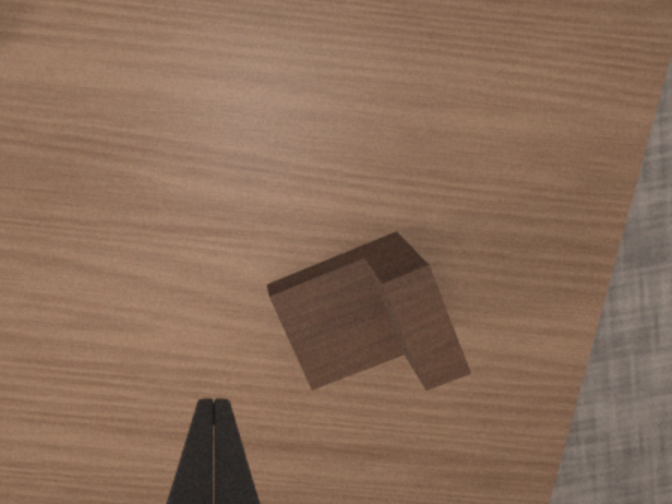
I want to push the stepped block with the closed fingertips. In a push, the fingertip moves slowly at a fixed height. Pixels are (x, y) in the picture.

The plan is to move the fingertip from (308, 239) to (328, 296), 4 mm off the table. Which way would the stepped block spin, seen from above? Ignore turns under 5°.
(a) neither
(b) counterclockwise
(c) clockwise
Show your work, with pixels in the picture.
In the picture, it goes mostly down.
The center of mass is at (376, 312). Projected to the push's height, it's at (369, 301).
The push's line passes left of the center of mass.
Pushing down, left of the center of mass, turns it counterclockwise.
Answer: b
